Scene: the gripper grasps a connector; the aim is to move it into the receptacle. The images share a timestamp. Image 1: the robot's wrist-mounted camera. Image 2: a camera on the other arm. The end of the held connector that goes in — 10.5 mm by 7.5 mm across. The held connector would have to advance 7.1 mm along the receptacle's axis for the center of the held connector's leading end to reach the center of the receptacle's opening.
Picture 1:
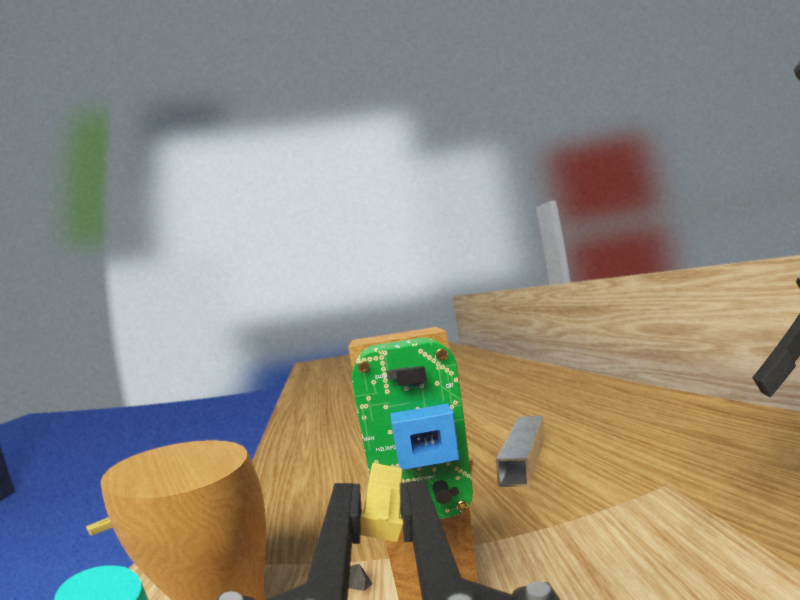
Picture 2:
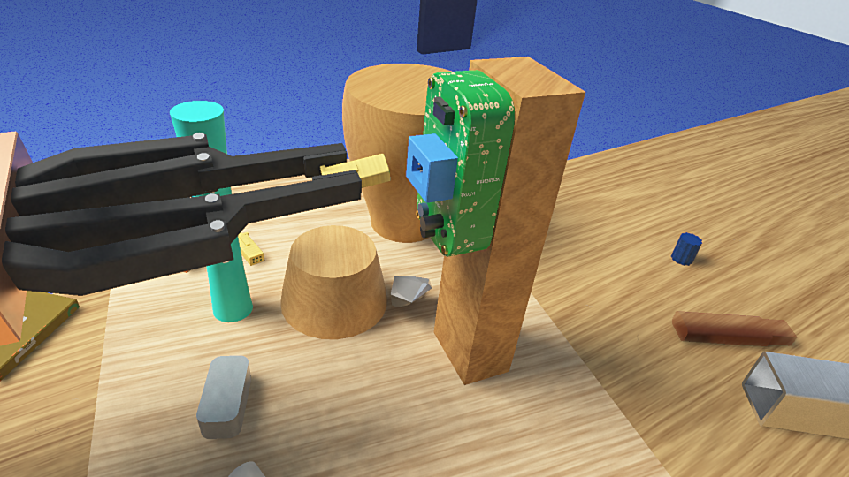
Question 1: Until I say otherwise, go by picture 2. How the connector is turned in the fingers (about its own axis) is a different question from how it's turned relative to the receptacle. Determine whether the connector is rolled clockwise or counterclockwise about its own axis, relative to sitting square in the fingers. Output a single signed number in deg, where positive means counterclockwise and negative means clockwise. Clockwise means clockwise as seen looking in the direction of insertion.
-12.4
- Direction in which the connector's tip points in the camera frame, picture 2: [0.96, -0.26, 0.14]
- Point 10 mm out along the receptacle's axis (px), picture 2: (394, 172)
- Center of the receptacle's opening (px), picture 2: (417, 169)
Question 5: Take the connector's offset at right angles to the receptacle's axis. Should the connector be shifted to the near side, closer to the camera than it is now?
Yes
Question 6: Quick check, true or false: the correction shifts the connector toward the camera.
True
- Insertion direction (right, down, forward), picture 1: [-0.06, 0.02, 1.00]
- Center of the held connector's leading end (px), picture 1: (385, 473)
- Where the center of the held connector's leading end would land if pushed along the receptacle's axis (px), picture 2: (402, 165)
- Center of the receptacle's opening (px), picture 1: (426, 442)
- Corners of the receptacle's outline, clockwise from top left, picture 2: (412, 154), (423, 167), (421, 184), (411, 171)
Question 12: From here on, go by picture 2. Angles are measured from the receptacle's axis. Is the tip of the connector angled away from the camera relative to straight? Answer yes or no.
no
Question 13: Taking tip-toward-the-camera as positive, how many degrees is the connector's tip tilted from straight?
12.3 degrees
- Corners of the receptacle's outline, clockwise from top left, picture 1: (409, 434), (439, 429), (442, 449), (412, 454)
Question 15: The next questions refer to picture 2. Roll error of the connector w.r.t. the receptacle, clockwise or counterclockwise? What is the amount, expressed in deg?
Clockwise, 20.6°
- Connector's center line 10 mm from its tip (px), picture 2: (364, 172)
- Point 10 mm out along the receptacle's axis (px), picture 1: (430, 452)
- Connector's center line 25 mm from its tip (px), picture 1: (380, 522)
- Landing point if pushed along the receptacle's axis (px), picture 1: (385, 465)
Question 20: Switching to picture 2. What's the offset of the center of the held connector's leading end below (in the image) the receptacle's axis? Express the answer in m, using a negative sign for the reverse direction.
-0.003
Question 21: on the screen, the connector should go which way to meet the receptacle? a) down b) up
a
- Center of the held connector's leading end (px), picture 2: (387, 167)
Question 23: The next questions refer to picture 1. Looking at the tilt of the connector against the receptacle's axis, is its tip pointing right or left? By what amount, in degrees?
Right, 7.4°
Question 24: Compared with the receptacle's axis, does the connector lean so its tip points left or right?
Right
